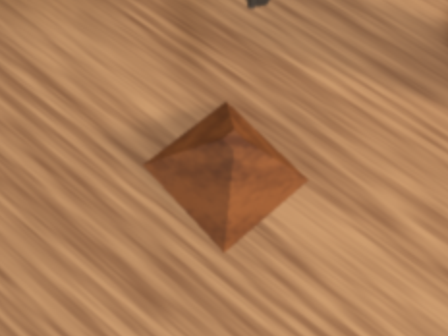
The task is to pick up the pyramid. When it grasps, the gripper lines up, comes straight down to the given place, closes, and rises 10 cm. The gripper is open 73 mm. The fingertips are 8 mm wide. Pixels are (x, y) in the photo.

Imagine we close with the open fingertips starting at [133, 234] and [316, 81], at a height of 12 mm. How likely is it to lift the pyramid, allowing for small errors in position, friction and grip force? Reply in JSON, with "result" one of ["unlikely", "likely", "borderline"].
{"result": "borderline"}
